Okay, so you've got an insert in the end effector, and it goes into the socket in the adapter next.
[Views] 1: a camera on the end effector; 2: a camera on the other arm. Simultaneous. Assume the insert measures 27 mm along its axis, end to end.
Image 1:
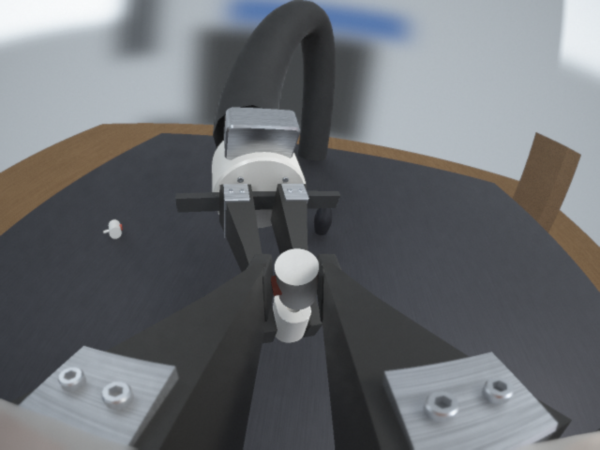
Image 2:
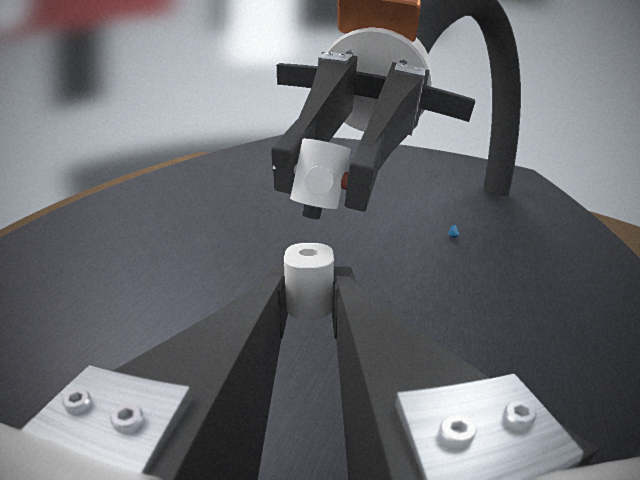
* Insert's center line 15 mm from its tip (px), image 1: (297,282)
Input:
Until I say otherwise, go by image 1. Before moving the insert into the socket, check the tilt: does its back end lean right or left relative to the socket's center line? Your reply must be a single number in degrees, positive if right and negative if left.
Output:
-8
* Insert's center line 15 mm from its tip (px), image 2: (319,177)
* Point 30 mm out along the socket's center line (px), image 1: (303,267)
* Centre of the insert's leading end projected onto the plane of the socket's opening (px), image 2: (311,248)
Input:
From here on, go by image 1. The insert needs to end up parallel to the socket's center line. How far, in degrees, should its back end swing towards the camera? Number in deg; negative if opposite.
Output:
-12
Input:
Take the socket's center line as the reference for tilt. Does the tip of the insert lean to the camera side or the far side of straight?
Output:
It leans to the far side, by 12°.
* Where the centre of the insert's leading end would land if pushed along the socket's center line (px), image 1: (293,312)
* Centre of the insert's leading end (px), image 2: (310,217)
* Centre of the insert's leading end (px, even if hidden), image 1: (297,298)
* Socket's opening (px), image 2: (308,252)
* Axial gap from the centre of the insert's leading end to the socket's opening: 12 mm
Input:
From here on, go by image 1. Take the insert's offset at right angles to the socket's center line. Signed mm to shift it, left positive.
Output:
1 mm
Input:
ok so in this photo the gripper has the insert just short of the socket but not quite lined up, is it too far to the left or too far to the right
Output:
too far to the right
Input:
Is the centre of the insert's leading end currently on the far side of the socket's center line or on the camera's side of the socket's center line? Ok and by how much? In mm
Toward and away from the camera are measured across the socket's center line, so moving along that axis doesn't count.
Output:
4 mm to the camera's side
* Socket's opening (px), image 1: (293,306)
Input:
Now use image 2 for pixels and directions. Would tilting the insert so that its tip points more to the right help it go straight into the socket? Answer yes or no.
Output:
yes
